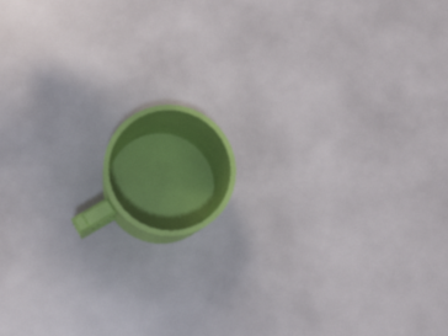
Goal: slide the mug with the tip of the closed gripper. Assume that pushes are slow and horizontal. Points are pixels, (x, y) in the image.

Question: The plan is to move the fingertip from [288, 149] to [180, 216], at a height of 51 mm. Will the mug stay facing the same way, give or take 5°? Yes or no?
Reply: No

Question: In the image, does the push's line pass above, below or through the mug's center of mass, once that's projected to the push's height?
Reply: Below it

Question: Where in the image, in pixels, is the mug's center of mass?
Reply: [156, 183]

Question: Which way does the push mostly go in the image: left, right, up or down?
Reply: left
